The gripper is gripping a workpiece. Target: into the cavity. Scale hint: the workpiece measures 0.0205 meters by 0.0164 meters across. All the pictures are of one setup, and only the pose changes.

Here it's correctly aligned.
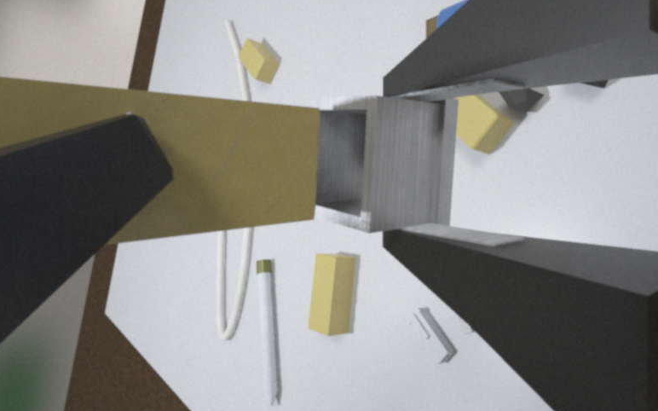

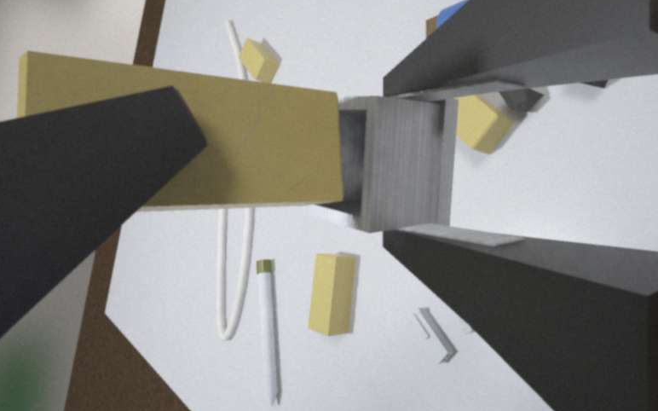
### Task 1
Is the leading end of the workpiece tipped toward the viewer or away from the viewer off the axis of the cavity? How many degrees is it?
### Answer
Toward, 9°
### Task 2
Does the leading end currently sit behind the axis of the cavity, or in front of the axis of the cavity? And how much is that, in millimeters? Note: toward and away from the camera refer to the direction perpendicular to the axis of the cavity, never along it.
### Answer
In front, 1.9 mm
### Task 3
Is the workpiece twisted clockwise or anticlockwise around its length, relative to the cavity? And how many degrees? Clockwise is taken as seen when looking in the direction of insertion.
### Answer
Anticlockwise, 13°

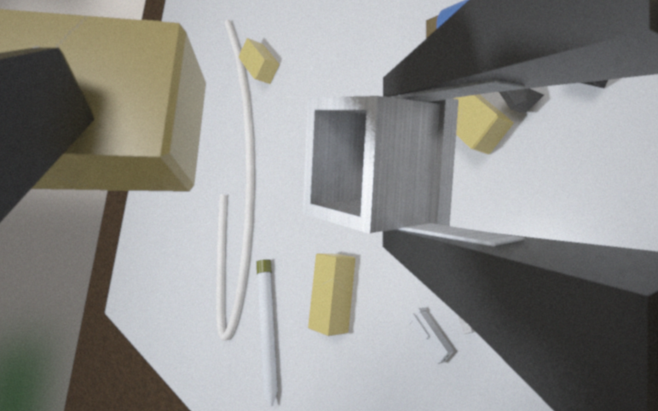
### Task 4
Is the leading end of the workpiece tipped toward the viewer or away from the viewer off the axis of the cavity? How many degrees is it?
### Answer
Toward, 35°
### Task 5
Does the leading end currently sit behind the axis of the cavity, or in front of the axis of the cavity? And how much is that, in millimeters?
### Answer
In front, 4.6 mm
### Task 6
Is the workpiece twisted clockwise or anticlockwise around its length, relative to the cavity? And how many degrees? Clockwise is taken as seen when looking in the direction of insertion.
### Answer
Anticlockwise, 24°

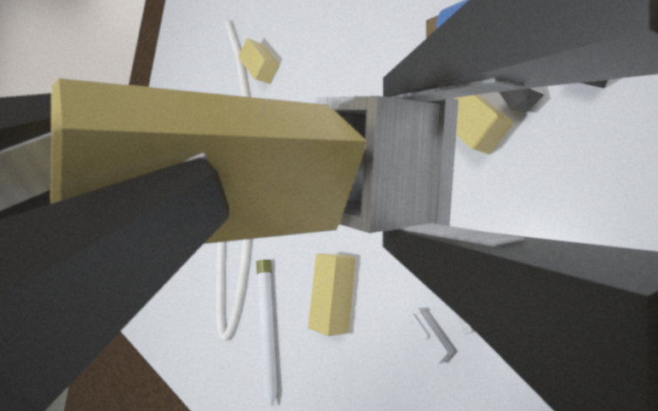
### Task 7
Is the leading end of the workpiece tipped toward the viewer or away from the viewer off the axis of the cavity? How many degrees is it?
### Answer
Toward, 7°
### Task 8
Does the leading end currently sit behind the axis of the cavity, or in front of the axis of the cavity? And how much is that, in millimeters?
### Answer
In front, 1.8 mm
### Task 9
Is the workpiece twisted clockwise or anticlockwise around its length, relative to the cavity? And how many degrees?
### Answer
Clockwise, 25°

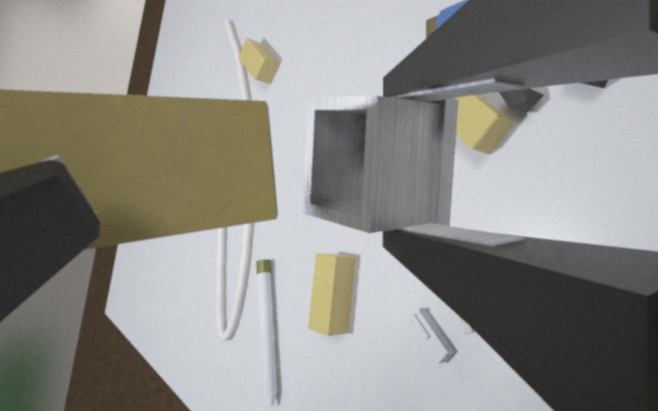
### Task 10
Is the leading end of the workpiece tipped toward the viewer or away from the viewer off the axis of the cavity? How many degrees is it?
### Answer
Toward, 2°
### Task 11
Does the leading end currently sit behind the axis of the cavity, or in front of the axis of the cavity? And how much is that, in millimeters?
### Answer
Behind, 1.7 mm
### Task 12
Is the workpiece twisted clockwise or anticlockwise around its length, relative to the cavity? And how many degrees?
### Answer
Anticlockwise, 10°

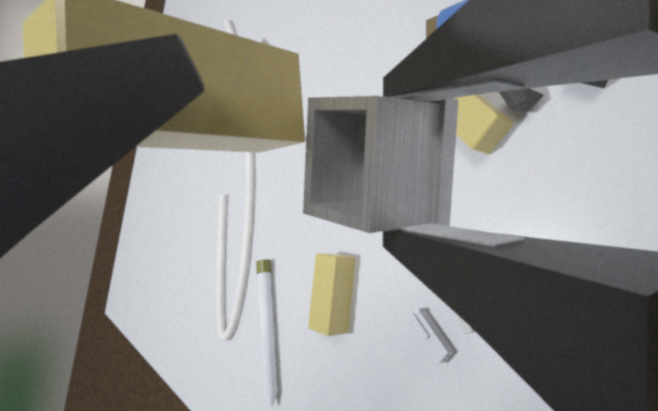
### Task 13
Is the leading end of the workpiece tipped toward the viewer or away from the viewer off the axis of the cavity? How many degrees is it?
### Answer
Away, 9°
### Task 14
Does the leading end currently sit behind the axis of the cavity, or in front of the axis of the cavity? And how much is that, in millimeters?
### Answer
Behind, 18.8 mm
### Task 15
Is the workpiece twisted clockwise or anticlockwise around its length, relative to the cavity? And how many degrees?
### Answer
Anticlockwise, 13°

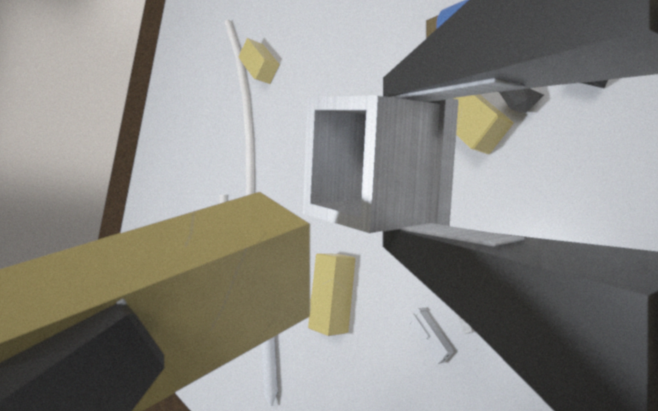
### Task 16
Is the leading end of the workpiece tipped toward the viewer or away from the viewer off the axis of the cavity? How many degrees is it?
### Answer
Toward, 2°
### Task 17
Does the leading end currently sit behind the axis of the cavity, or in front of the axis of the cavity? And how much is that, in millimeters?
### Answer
Behind, 3.0 mm
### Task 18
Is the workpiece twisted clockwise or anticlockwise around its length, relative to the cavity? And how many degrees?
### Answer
Clockwise, 13°

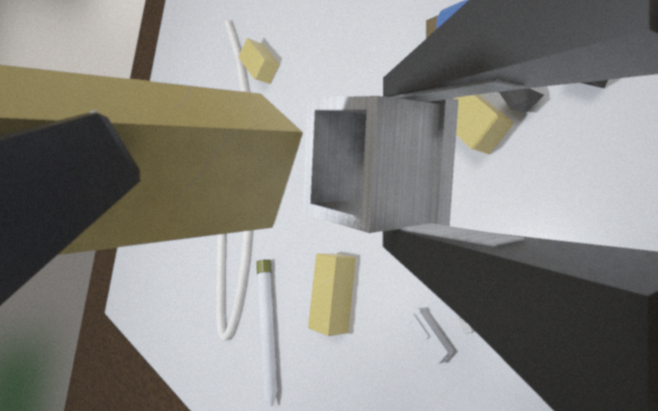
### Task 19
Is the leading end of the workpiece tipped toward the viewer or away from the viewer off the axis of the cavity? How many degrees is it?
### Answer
0°
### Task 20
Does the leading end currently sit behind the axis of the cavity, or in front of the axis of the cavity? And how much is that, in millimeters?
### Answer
Behind, 2.3 mm
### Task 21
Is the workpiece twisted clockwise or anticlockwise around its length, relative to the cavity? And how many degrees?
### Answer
Clockwise, 25°
